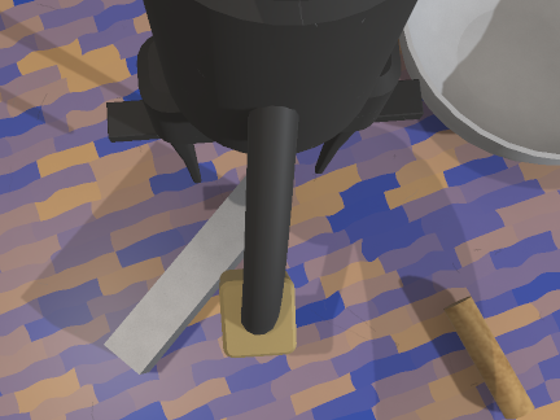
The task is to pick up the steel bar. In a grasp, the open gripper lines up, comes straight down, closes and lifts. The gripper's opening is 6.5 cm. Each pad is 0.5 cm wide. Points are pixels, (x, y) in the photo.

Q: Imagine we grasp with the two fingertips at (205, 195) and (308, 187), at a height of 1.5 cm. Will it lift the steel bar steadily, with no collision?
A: No
